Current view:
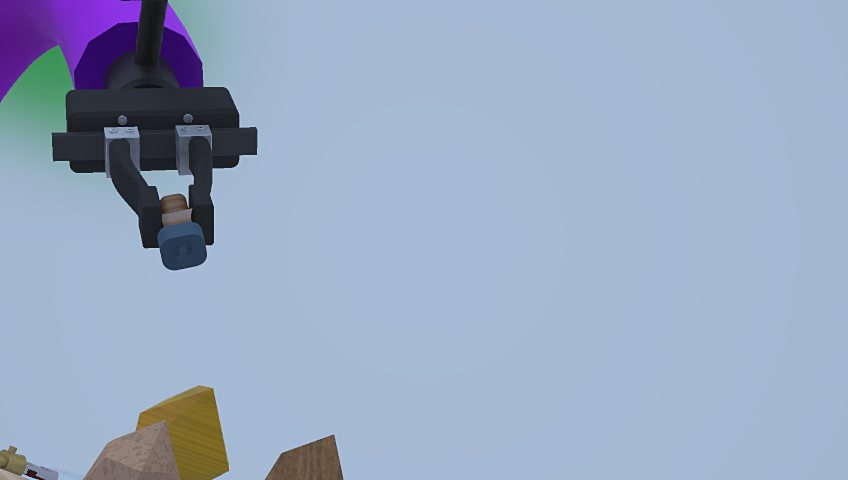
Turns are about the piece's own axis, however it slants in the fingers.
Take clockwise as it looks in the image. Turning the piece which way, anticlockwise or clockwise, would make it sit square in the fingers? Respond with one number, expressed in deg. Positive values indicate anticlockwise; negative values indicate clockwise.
-10
